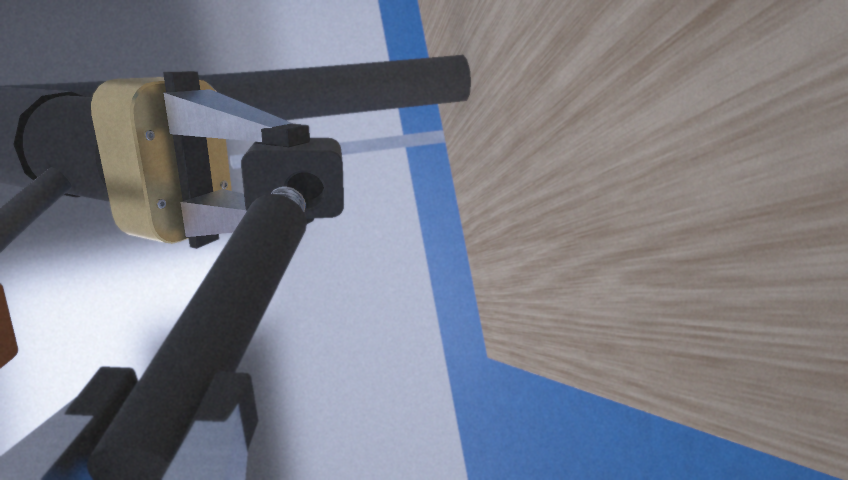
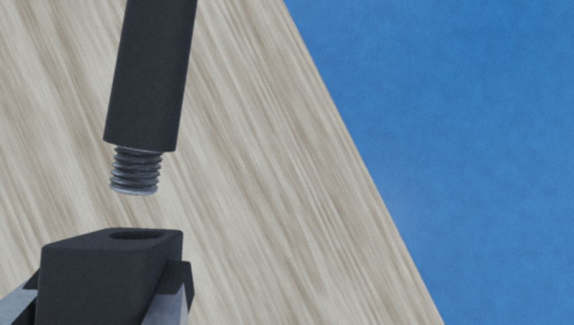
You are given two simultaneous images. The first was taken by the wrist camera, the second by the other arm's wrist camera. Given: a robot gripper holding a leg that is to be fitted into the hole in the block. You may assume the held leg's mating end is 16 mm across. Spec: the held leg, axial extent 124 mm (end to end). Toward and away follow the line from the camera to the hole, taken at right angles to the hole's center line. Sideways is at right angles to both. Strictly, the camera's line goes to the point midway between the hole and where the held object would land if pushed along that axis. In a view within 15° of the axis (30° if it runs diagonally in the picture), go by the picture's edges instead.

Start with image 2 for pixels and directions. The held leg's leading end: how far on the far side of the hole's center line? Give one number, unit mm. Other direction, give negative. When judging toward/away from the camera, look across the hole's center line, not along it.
-6.1
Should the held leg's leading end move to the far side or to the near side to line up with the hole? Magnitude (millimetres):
6.1 mm to the far side
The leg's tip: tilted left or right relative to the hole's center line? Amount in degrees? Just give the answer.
5° left
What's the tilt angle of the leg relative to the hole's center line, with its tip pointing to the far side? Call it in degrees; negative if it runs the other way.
13
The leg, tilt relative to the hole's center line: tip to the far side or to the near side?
far side
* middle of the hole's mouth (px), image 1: [305, 191]
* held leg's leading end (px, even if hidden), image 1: [287, 202]
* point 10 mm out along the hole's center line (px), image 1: [304, 197]
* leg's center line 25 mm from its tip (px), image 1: [270, 232]
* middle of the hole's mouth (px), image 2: [137, 234]
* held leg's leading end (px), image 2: [133, 189]
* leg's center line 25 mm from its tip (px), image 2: [144, 118]
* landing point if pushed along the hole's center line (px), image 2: [130, 238]
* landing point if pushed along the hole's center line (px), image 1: [290, 192]
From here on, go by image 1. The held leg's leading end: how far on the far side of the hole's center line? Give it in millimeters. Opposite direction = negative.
2.0
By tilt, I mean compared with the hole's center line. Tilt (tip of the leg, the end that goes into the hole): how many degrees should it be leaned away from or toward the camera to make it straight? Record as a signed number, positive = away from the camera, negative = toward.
12°
